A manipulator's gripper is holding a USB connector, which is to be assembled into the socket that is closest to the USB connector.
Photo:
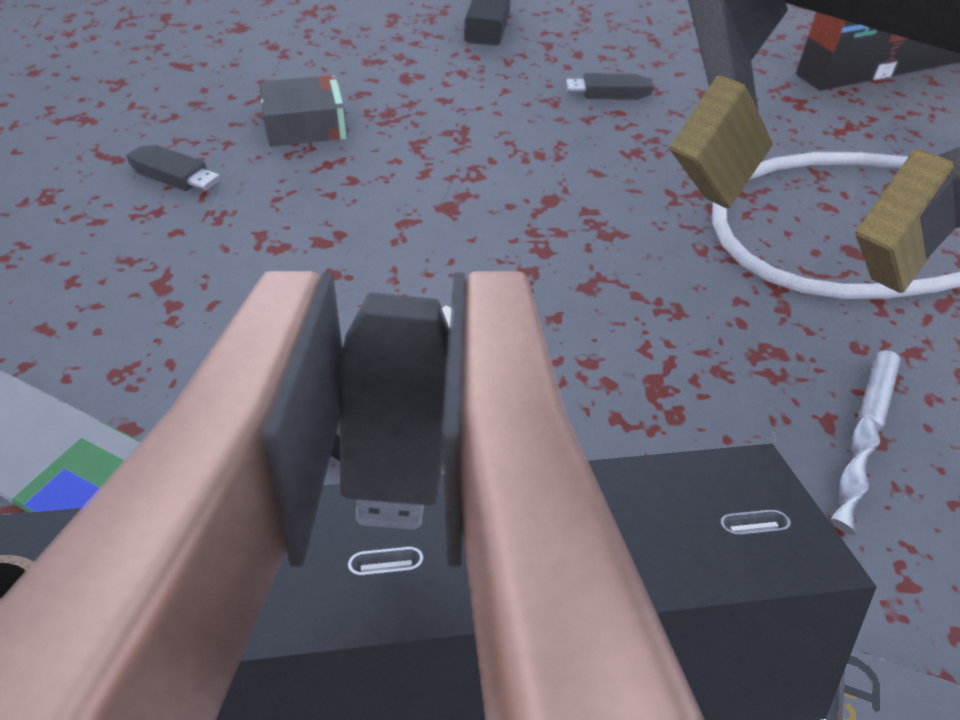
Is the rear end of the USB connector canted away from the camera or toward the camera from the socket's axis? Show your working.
If it were straight, the USB connector would be seen about 46° from end-on
It's seen about 37° from end-on
Its rear end leans 46 - 37 = 9° toward the camera, so its leading end points away from the camera
Answer: Toward
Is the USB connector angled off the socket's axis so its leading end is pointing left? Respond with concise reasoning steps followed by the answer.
Leading end at (388, 520)
30 mm back along its center line: (400, 337)
If it were straight, that would be at (368, 312)
The difference has a component of 28.0 px right
At about 9.72 px/mm, that's 28.0 / 9.72 = 2.9 mm
Its rear end leans asin(2.9 / 30) = 6° that way, so its leading end points left
Answer: Yes
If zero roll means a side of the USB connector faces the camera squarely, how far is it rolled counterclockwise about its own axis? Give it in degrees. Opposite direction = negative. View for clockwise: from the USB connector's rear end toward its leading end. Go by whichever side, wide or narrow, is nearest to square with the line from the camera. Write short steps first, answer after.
Across its leading end, its midline runs from (356, 518) to (421, 523)
Square to the camera, that would run from (356, 519) to (421, 521)
So it's rolled about 3° clockwise
Answer: -3
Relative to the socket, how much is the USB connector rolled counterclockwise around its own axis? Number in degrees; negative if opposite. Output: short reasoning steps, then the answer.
Across its leading end, its midline runs from (356, 518) to (421, 523)
Matched to the socket, that would run from (356, 521) to (421, 519)
So it's rolled about 8° clockwise
Answer: -8
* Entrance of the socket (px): (385, 560)
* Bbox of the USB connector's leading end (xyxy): [356, 510, 421, 530]
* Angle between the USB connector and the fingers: 84°
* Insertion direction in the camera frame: [0.01, 0.85, 0.53]
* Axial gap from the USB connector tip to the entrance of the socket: 7.0 mm
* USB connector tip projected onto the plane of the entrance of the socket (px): (392, 560)
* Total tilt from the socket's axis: 11°
